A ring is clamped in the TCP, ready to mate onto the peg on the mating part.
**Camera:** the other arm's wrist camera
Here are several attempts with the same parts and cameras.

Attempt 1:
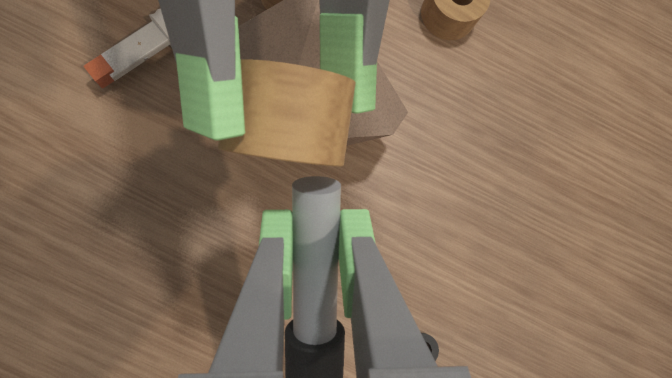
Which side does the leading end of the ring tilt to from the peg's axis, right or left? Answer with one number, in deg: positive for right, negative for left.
-7.9
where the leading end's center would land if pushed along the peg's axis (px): [282, 184]
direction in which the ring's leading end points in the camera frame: [-0.14, 0.99, 0.09]
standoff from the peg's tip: 7.7 mm

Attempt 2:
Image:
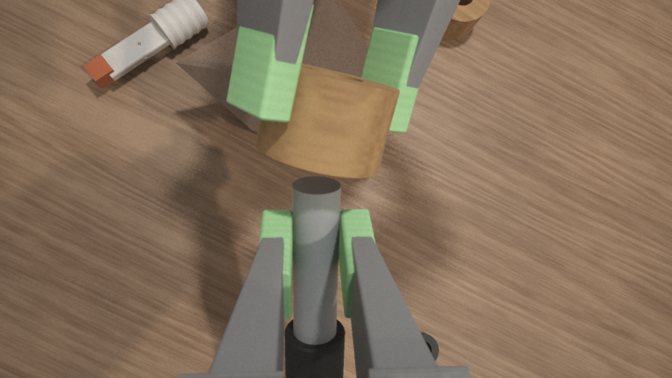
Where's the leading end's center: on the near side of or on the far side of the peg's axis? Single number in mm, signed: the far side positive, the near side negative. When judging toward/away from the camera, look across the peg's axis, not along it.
-0.1
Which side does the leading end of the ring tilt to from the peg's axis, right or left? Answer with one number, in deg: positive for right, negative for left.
-12.2
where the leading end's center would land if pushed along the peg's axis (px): [316, 185]
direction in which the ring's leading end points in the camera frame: [-0.23, 0.93, 0.28]
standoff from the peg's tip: 7.9 mm

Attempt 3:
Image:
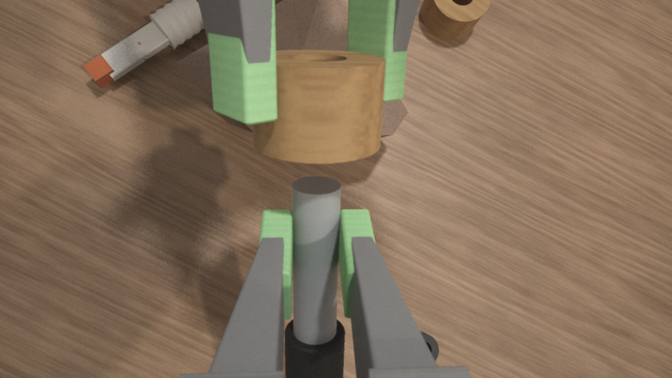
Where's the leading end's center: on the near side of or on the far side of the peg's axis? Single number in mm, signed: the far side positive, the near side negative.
0.0
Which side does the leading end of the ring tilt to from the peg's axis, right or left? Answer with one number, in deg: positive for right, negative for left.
0.0
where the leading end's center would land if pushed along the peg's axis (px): [316, 184]
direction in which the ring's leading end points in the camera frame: [-0.03, 0.92, 0.38]
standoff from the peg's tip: 11.6 mm
